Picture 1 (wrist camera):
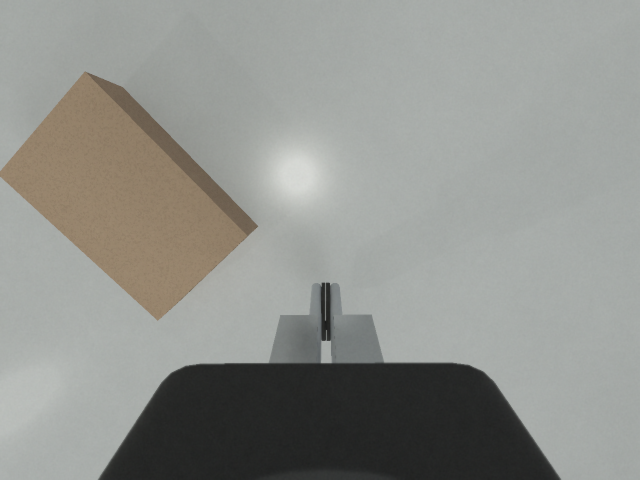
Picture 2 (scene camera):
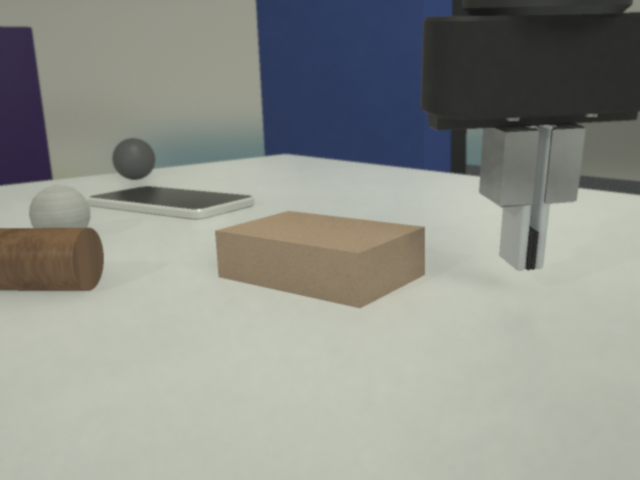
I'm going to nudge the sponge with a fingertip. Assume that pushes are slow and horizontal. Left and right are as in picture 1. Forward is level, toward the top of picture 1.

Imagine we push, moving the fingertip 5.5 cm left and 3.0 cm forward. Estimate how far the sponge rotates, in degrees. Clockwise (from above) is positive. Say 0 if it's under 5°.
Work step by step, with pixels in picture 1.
The push goes from (325, 301) to (209, 240).
In picture 1, it goes mostly left.
The center of mass is at (140, 202).
The push's line passes through the center of mass.
Pushing left, through the center of mass, slides it with almost no turn.
Answer: 0
